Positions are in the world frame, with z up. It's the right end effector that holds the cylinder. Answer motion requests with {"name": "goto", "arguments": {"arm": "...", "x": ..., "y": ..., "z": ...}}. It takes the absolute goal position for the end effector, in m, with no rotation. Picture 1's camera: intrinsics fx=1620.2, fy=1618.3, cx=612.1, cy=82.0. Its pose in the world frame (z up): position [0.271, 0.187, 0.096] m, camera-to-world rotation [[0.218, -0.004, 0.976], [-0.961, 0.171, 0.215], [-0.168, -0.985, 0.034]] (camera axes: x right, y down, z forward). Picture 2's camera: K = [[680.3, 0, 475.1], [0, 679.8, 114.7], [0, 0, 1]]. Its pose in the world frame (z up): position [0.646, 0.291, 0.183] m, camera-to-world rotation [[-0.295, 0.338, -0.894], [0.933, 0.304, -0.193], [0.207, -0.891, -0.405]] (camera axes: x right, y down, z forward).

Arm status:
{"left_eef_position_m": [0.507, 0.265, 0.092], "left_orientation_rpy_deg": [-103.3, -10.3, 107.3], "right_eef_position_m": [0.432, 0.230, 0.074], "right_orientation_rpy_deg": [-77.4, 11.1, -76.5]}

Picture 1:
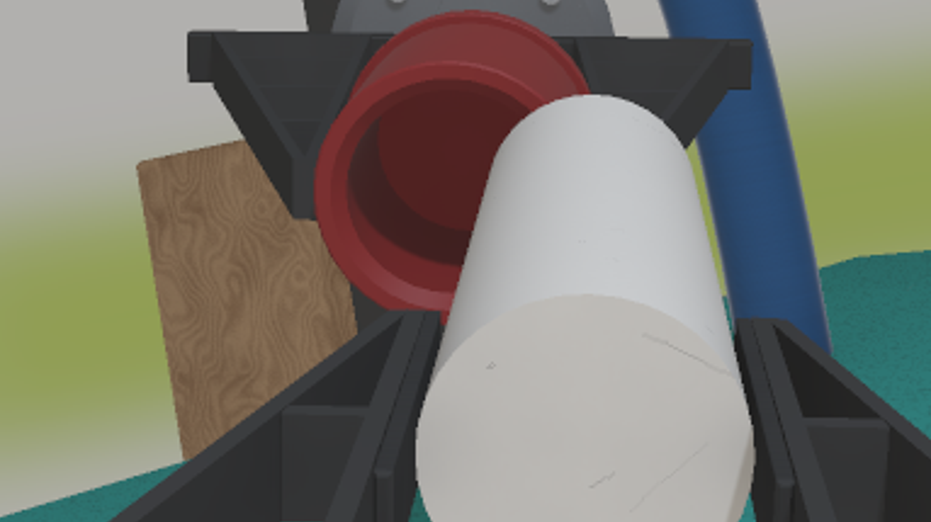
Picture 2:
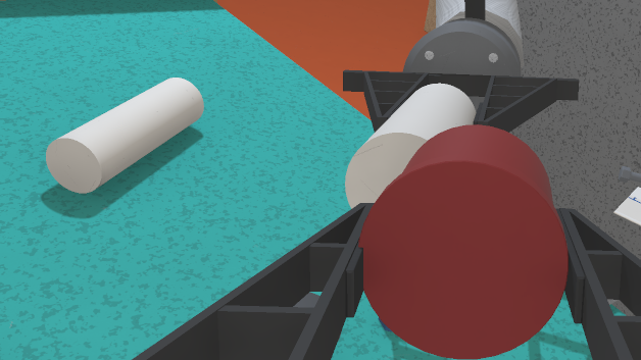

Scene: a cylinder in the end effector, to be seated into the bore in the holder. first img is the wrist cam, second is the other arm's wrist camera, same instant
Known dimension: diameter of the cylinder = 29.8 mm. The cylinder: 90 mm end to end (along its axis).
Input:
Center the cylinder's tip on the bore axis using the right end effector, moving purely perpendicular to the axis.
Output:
{"name": "goto", "arguments": {"arm": "right", "x": 0.428, "y": 0.250, "z": 0.077}}
